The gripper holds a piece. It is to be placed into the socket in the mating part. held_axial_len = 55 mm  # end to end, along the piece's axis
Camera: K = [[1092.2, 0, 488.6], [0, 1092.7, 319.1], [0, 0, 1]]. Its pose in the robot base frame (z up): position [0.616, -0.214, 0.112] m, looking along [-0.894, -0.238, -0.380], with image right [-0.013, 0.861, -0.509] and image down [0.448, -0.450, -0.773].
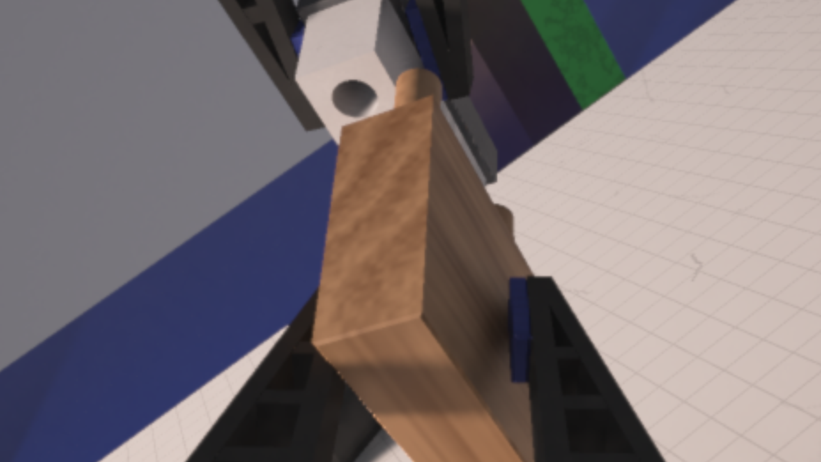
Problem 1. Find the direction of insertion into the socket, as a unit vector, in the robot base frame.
[-0.93, 0.18, 0.32]

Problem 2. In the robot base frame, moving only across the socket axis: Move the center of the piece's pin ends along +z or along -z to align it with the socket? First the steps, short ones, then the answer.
Move right ≈ -9.7 mm, along [-0.04, 0.81, -0.59]
Move to the far side ≈ 4.1 mm, along [-0.37, -0.56, -0.75]
z: -9.7 × -0.59 + 4.1 × -0.75 = 2.6 mm
So: +z

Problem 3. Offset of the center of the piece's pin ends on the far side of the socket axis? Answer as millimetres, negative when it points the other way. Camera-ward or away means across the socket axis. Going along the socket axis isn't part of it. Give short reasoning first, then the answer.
Tip at (458, 154), socket at (396, 167)
Gap along the axis ≈ 0.4 mm
Pushed straight in, it lands at (458, 152)
Its miss has a component of 19.8 px to the near side
Scale that way ≈ 4.81 px/mm
Offset = 19.8 / 4.81 = 4.1 mm
So: -4.1

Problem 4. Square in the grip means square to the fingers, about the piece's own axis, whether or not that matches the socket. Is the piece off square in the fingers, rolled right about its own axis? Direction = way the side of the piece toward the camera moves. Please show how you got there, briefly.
Across its tip, its midline runs from (439, 160) to (477, 148)
Square in the fingers, that would run from (437, 153) to (479, 154)
So it's rolled about 24° left
So: no

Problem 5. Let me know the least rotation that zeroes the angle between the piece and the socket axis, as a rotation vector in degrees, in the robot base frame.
[0, -1, 0]

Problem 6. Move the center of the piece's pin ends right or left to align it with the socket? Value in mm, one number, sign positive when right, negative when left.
-9.7

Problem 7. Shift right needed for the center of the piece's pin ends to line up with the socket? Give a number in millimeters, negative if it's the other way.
-9.7

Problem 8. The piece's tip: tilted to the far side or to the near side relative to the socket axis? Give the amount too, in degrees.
1° to the near side

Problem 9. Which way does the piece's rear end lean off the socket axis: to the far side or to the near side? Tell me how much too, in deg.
1° to the far side

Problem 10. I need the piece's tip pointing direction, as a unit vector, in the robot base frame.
[-0.92, 0.18, 0.34]

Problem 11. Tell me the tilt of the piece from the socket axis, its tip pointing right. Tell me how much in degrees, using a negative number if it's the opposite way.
-1

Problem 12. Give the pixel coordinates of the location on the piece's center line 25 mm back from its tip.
(455, 267)

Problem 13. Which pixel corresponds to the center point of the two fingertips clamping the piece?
(440, 296)

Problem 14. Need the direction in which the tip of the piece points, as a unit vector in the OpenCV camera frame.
[0.00, -0.76, 0.66]

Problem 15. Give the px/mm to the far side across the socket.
4.7

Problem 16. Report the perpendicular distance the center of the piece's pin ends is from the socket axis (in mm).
10.5
